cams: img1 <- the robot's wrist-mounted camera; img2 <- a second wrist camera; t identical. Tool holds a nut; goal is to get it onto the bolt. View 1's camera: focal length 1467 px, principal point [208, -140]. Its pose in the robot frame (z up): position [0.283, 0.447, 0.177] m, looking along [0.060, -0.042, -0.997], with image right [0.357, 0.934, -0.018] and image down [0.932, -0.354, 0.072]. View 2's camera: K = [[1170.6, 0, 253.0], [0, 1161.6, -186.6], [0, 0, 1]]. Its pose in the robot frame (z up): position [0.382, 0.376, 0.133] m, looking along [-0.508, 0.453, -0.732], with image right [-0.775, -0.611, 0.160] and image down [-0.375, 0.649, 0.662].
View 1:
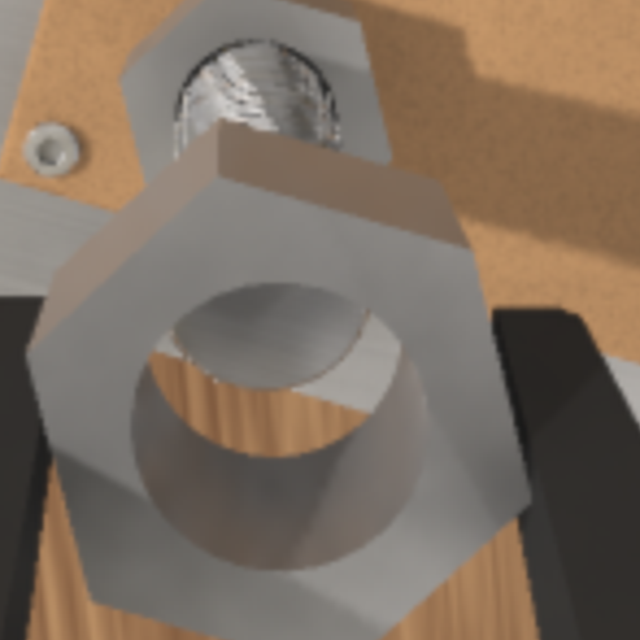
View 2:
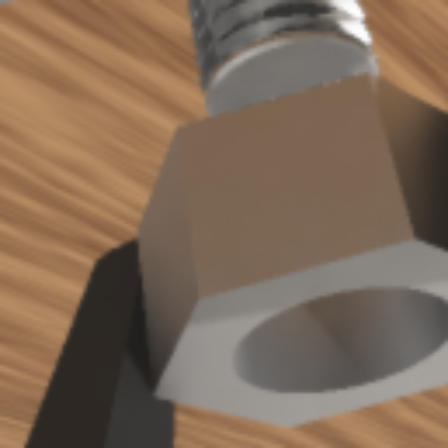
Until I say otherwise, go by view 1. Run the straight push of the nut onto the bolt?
Yes. It's lined up and straight, so push it straight on.
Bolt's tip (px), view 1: [265, 289]
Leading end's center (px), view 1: [273, 332]
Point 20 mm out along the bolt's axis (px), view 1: [272, 415]
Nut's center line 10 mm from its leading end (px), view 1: [277, 399]
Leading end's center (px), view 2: [308, 178]
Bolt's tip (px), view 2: [293, 94]
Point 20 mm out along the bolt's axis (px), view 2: [344, 319]
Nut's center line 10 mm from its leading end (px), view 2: [334, 296]
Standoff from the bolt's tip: 8.1 mm
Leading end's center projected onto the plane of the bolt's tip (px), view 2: [290, 96]
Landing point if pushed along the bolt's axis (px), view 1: [270, 288]
